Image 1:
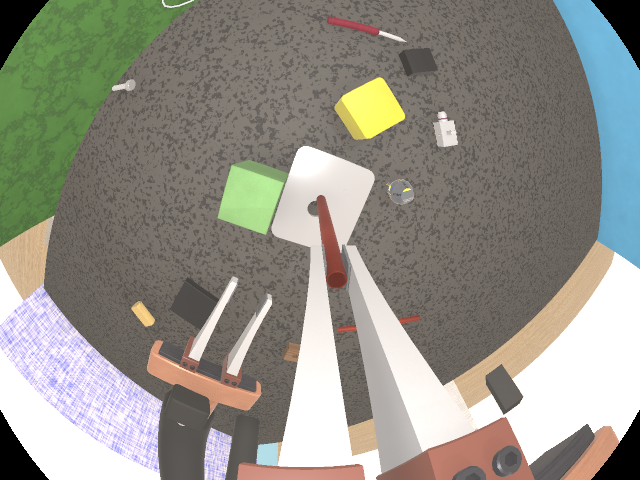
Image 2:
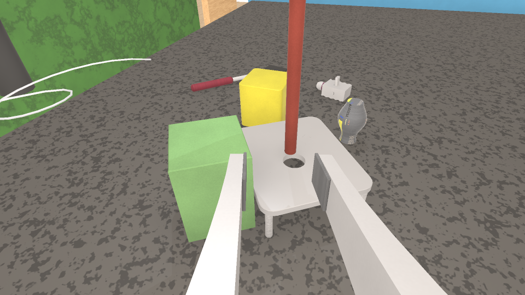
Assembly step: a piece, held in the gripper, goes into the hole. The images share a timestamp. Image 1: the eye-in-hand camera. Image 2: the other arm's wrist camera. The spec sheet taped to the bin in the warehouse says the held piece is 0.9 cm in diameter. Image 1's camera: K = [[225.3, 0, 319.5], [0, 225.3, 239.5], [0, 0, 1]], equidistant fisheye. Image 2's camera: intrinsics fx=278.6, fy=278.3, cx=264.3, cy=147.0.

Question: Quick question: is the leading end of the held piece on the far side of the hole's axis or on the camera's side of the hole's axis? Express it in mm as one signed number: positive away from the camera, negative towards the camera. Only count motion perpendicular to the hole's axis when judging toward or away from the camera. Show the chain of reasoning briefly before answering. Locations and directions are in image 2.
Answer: Image 2: tip at [290, 151], hole at [294, 160]
Image 1: tip at [321, 199], hole at [316, 209]
Let g be the gap along the axis, d the offset away from image 2's camera, and s the offset to the right in image 2
s ≈ -3.3 mm
In image 2 it looks 7.1 mm out along the axis: 0.77 g + 0.64 d + 0.01 s = 7.1
In image 1 it looks 6.5 mm across the axis (right is positive): 0.81 d + 0.58 s = 6.5
Solving: g = 0.6 mm, d = 10.4 mm
=> 10.4
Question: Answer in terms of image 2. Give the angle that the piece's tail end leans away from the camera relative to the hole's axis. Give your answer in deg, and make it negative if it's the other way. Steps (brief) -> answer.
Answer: Tip at [290, 151]
50 mm back along its center line: [293, 93]
If it were straight, that would be at [293, 92]
The difference has a component of 0.9 px towards the camera
At about 0.68 px/mm, that's 0.9 / 0.68 = 1.3 mm
Its tail end leans asin(1.3 / 50) = 1° that way, so its tip points away from the camera
=> -1
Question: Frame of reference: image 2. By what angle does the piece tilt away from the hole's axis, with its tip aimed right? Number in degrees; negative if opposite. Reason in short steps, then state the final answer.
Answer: Tip at [290, 151]
50 mm back along its center line: [293, 93]
If it were straight, that would be at [293, 92]
The difference has a component of 0.6 px left
At about 1.52 px/mm, that's 0.6 / 1.52 = 0.4 mm
Its tail end leans asin(0.4 / 50) = 0° that way
=> 0
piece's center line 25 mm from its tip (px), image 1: [322, 206]
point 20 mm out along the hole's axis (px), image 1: [317, 215]
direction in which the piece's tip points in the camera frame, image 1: [-0.04, -0.41, 0.91]
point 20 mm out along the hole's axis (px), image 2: [295, 138]
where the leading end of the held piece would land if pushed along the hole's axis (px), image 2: [290, 151]
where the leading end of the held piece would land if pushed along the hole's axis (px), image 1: [320, 199]
